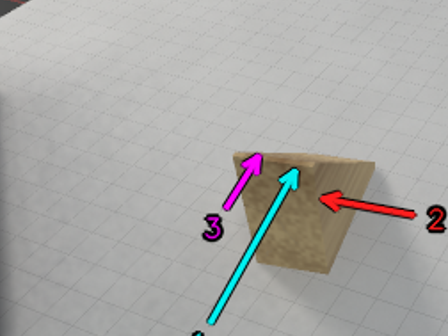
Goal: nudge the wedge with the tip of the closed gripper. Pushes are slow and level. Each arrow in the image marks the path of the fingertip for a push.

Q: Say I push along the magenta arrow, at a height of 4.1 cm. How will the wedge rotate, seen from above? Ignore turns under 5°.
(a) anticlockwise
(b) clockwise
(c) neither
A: b
